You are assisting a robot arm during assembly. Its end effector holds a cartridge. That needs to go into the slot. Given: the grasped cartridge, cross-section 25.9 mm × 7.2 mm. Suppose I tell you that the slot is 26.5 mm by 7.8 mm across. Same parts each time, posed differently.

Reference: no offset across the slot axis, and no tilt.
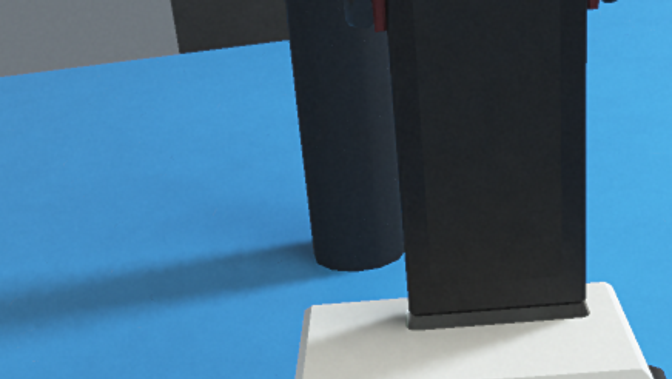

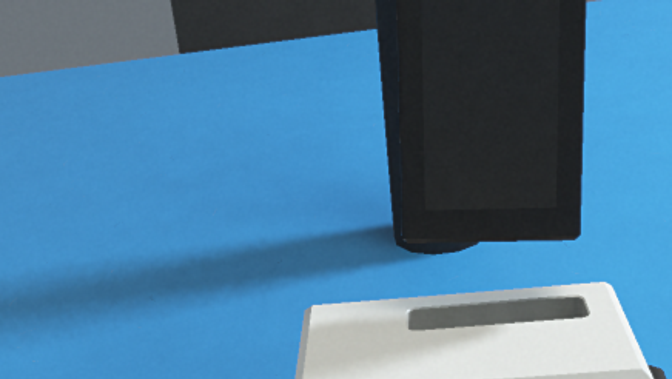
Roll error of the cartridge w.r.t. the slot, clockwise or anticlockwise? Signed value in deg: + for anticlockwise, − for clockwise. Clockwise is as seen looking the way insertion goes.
-5

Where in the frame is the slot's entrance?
(496, 312)

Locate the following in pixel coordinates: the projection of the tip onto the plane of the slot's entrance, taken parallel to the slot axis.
(492, 301)

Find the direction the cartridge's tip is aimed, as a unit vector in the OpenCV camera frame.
[0.05, 0.95, 0.31]

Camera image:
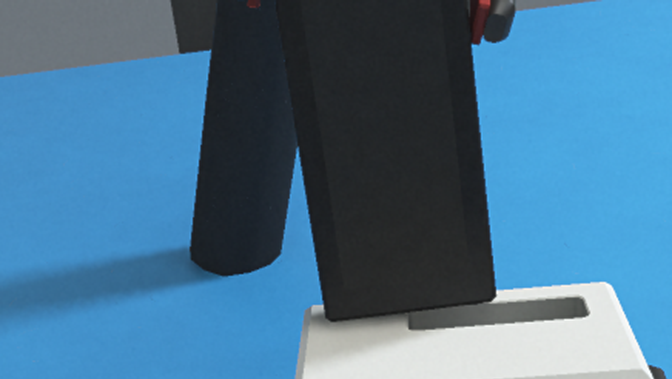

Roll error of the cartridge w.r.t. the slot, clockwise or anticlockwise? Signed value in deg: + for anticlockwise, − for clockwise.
0

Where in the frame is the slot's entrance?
(496, 312)

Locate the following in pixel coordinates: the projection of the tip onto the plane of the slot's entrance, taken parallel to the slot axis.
(411, 312)

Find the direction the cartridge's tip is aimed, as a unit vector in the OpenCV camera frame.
[0.16, 0.91, 0.38]

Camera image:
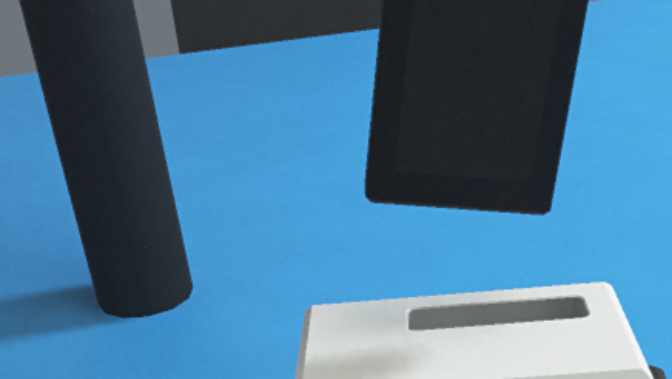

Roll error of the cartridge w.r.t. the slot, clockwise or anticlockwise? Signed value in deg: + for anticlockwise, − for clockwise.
+2

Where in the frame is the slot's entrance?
(496, 312)

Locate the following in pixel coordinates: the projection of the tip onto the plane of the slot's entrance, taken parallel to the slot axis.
(462, 321)

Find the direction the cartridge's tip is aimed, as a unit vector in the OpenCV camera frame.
[-0.07, 0.87, 0.49]

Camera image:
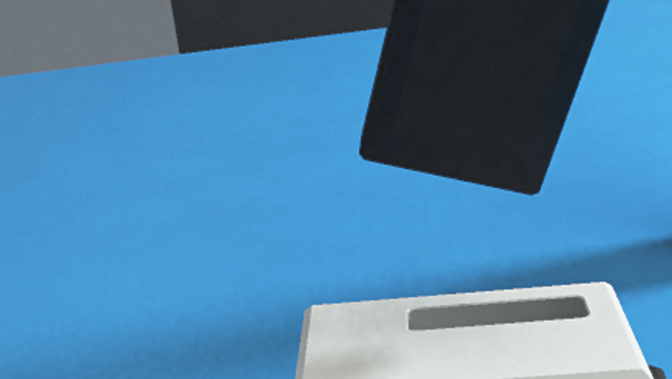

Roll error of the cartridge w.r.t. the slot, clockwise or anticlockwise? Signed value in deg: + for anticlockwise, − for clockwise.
-2

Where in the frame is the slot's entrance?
(496, 312)

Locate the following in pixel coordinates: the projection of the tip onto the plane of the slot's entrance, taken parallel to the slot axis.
(456, 314)

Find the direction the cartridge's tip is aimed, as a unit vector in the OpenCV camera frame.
[-0.18, 0.74, 0.65]

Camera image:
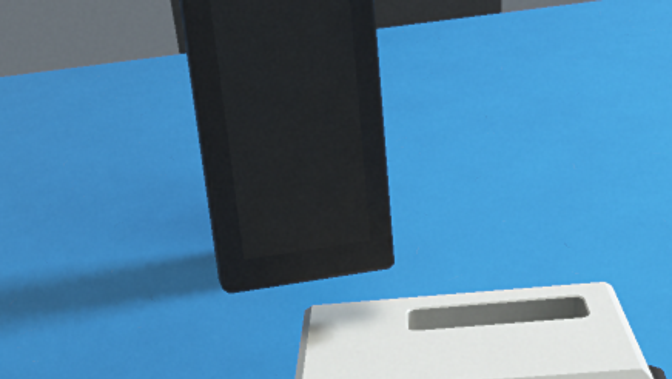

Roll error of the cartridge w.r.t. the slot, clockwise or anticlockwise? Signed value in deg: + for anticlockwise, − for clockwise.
+14

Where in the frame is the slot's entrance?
(496, 312)

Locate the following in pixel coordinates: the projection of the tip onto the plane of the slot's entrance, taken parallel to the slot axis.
(312, 326)

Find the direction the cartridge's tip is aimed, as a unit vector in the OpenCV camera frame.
[0.10, 0.91, 0.39]
